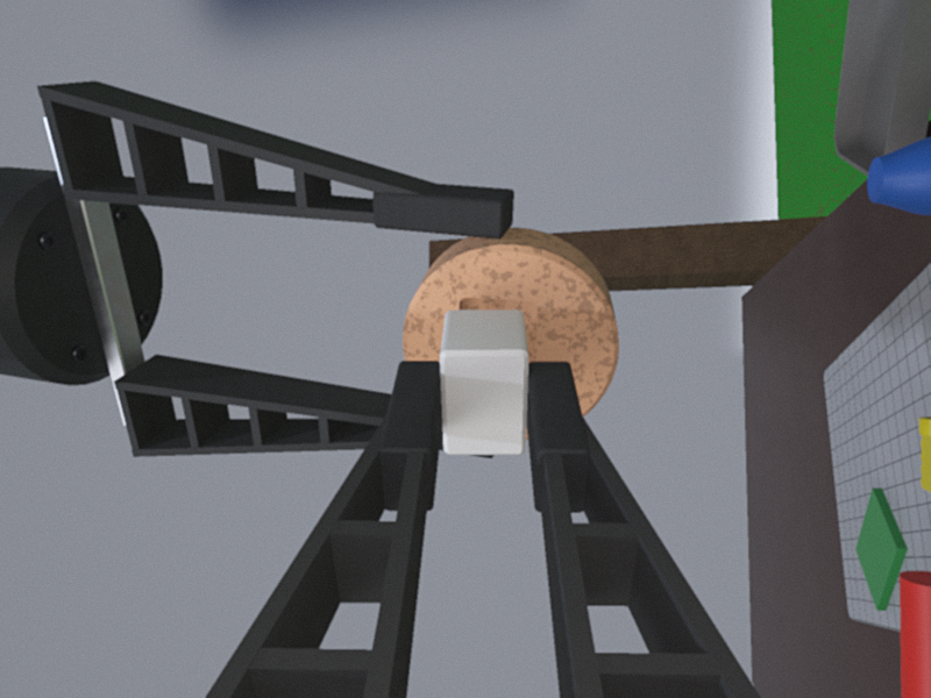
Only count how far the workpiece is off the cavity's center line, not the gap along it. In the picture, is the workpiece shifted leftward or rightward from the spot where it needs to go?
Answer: It's shifted leftward.
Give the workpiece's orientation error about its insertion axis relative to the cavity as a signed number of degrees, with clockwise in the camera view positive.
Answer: -2°
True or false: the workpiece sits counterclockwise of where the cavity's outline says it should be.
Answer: True.
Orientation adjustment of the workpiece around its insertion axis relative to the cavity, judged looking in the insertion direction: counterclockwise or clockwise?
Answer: clockwise
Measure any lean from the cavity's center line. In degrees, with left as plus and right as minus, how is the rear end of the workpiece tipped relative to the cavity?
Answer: -6°
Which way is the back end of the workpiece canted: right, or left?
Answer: It's canted right.
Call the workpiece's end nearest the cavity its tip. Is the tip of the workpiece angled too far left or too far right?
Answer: Too far left
